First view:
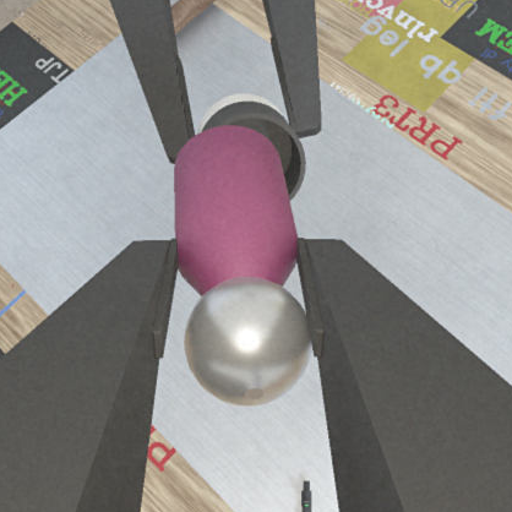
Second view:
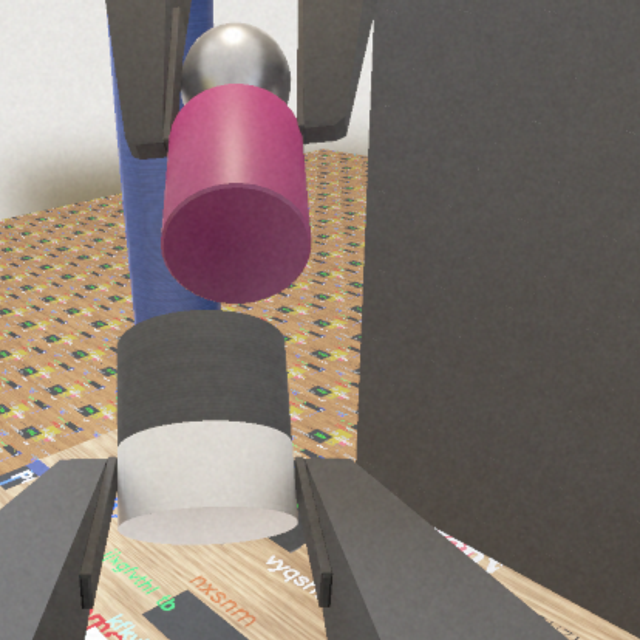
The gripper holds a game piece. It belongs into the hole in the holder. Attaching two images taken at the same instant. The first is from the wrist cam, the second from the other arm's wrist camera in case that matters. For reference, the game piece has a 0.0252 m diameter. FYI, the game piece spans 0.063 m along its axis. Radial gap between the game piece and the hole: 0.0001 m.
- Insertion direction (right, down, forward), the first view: [-0.08, -0.38, 0.92]
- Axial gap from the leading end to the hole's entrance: 15.5 mm
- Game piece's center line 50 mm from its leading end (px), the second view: (235, 88)
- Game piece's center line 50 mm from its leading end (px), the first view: (247, 334)
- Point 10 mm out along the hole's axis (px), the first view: (256, 177)
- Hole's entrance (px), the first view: (252, 167)
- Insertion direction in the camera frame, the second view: [0.05, 0.96, -0.29]
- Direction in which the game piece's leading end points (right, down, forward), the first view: [-0.09, -0.67, 0.74]
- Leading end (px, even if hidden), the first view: (227, 170)
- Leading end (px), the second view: (236, 249)
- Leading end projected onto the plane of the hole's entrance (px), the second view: (240, 334)
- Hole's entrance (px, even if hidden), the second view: (201, 348)
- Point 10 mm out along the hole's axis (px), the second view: (198, 294)
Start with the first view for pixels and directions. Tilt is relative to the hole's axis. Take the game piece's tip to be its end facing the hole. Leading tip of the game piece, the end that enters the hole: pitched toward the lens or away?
Toward the lens
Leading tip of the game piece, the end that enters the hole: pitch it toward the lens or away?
Away
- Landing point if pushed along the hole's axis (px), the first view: (224, 154)
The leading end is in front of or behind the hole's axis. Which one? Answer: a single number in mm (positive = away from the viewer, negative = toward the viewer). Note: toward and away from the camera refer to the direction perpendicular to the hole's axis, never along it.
-5.2
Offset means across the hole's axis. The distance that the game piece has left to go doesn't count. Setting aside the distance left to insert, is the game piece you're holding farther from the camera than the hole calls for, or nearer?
Nearer
